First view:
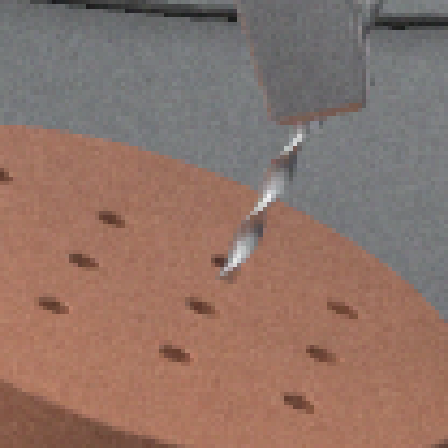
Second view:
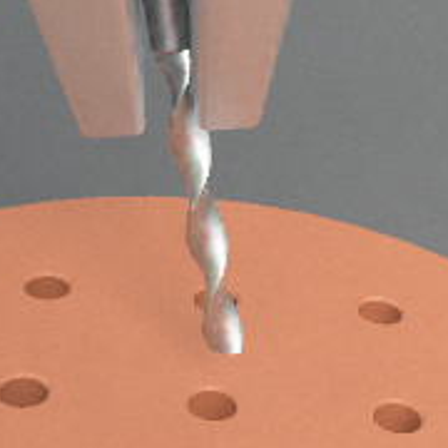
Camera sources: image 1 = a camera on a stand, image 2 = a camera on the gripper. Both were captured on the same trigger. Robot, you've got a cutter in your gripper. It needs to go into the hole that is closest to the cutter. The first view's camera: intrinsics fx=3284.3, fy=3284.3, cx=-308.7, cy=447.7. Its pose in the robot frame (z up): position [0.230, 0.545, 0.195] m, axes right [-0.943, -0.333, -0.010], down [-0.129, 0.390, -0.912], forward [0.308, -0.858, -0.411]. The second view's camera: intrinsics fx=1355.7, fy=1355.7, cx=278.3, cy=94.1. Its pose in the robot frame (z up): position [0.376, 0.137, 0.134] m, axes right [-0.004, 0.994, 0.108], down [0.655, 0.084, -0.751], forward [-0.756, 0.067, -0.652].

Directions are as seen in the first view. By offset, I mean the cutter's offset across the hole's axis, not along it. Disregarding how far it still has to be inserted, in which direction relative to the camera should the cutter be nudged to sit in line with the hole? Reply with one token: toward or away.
away
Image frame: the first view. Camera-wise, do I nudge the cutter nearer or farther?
farther
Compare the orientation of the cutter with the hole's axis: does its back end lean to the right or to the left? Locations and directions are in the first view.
Right
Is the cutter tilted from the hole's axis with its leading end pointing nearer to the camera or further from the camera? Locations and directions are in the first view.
Nearer
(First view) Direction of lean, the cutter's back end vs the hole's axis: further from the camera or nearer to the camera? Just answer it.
Further
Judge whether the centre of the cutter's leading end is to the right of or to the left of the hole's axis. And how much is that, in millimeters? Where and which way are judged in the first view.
Right, 1.3 mm
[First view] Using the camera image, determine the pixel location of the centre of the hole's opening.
[203, 307]
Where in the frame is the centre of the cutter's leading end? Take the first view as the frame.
[224, 279]
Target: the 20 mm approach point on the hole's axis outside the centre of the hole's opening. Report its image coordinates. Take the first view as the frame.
[254, 174]
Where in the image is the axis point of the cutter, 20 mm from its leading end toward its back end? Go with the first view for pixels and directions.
[295, 144]
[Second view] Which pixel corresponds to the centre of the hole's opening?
[212, 402]
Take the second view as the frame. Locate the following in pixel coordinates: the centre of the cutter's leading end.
[225, 348]
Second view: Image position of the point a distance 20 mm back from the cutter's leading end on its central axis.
[189, 140]
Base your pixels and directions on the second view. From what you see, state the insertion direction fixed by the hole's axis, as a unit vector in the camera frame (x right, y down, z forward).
[-0.10, 0.90, 0.42]
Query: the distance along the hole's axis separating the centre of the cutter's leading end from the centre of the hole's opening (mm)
5.0 mm
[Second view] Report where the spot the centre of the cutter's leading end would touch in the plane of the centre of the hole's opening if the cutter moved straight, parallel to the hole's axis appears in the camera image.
[220, 393]
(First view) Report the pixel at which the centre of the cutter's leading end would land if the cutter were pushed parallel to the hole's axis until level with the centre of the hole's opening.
[212, 312]
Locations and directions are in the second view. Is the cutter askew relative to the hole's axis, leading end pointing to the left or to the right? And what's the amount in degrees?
Right, 14 deg
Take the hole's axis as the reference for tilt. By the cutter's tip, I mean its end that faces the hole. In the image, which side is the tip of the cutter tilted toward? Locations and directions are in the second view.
Right
